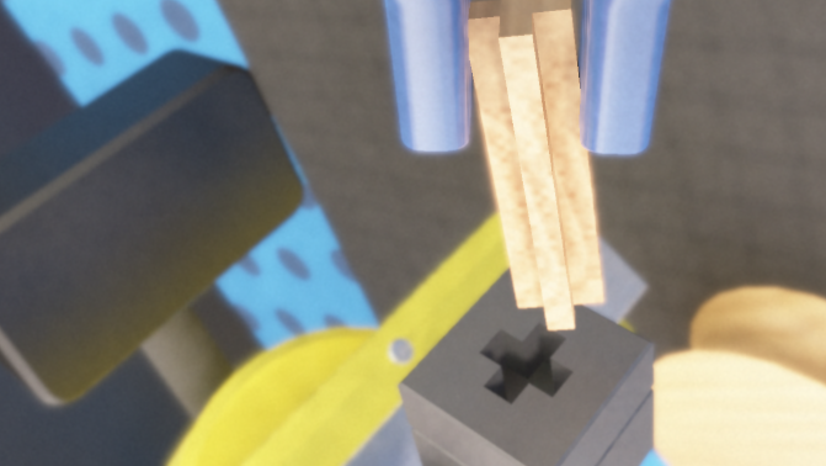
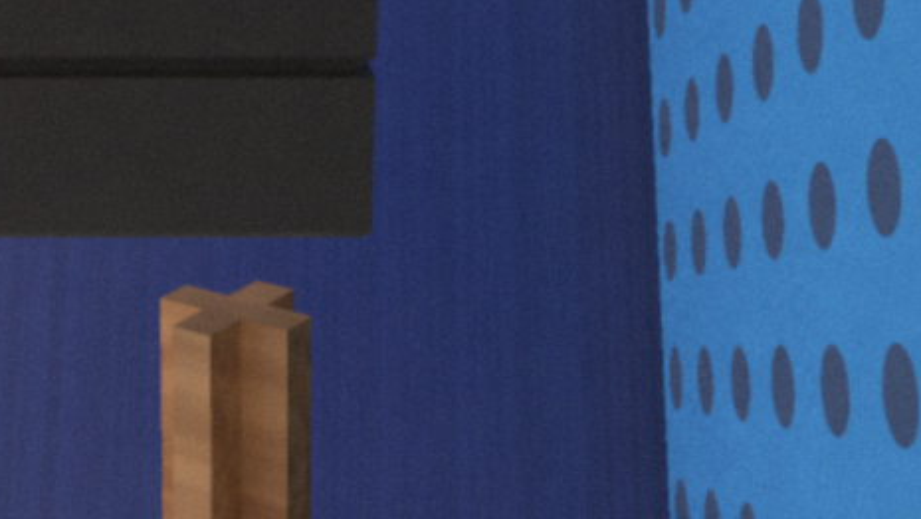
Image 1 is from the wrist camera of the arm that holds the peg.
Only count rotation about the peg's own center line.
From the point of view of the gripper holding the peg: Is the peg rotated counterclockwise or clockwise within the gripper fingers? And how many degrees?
0 degrees
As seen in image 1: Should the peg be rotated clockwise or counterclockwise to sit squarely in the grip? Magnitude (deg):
0 degrees
